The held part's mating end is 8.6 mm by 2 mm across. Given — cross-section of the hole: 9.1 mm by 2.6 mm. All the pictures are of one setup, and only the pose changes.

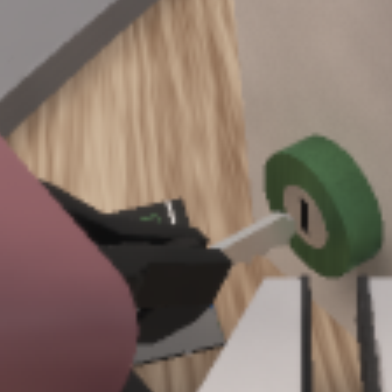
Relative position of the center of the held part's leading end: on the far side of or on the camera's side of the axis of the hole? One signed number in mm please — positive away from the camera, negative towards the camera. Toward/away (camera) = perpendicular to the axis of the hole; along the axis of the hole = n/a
0.0
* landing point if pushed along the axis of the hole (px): [304, 216]
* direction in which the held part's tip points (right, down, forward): [0.79, -0.42, 0.44]

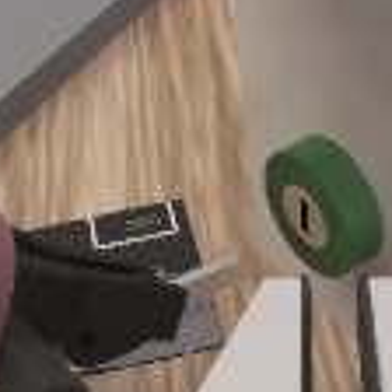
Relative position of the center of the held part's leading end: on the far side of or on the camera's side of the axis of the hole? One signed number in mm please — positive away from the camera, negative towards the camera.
1.1
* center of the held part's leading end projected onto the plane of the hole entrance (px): [310, 231]
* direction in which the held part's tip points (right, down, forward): [0.79, -0.31, 0.52]

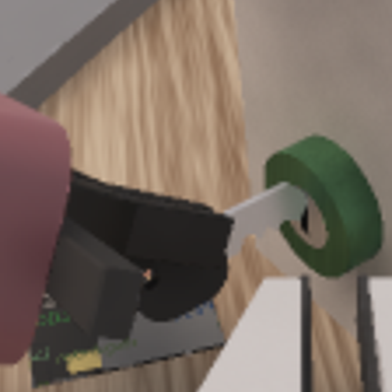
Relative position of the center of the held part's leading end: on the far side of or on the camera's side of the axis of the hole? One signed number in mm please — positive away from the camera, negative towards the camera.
-4.4
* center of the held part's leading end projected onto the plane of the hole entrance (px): [304, 195]
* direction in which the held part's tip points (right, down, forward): [0.80, -0.41, 0.43]

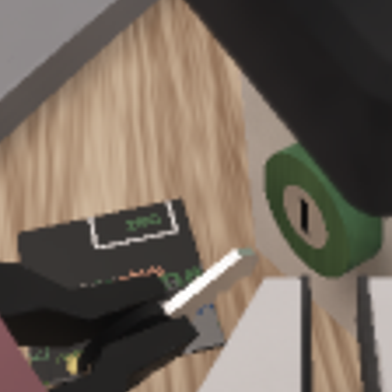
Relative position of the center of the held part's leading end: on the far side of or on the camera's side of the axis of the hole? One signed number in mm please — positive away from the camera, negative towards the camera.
-4.5
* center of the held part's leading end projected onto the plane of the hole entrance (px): [317, 218]
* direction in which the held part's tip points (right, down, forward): [0.77, -0.61, 0.18]

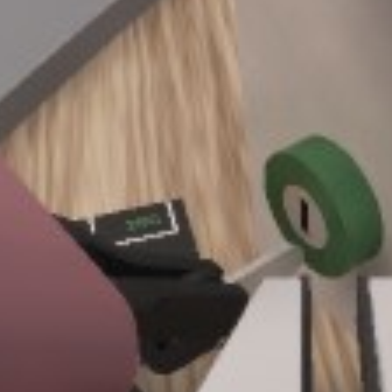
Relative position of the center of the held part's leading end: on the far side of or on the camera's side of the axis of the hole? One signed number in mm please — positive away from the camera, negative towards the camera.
6.9
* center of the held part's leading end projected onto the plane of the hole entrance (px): [306, 249]
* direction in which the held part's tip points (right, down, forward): [0.75, -0.42, 0.50]

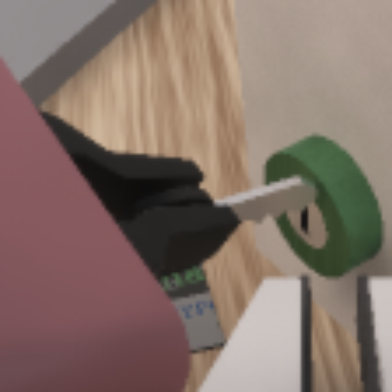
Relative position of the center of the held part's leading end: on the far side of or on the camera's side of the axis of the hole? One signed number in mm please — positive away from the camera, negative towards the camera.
-10.2
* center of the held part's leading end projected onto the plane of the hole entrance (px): [315, 189]
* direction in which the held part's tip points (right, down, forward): [0.92, -0.28, 0.28]

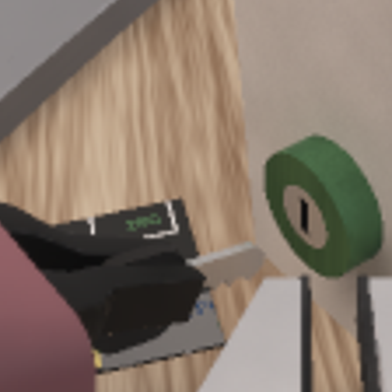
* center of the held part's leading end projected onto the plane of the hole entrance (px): [311, 229]
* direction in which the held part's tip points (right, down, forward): [0.73, -0.21, 0.65]

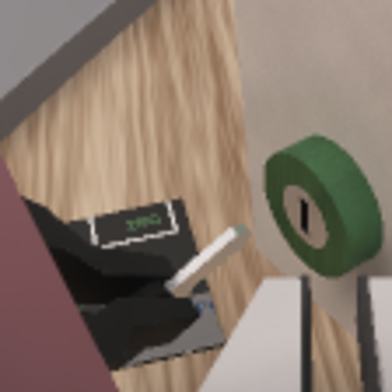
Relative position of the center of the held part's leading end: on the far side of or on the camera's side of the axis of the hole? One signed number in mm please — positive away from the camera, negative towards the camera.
1.9
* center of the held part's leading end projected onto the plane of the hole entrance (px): [293, 204]
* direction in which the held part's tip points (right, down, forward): [0.74, -0.64, 0.22]
